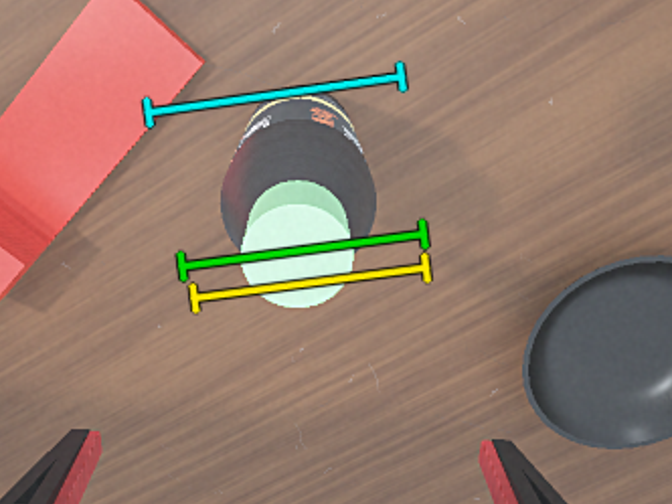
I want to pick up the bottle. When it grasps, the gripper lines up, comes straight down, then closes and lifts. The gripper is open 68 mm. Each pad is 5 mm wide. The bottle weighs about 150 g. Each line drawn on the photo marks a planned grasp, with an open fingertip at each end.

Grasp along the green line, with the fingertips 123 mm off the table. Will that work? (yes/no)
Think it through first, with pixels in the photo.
Open fingertips: [182, 266] and [423, 234]
Way in: clear.
The fingers overlap it by 17 mm from their tips.
Width at the pads: 26 mm
Once gripped, the pads press on it about 15° from head-on.
Weight: about 150 g
Center of mass: [299, 173], 6 mm horizontally from the middle of where it's gripped
The pads can hold that.
Answer: yes
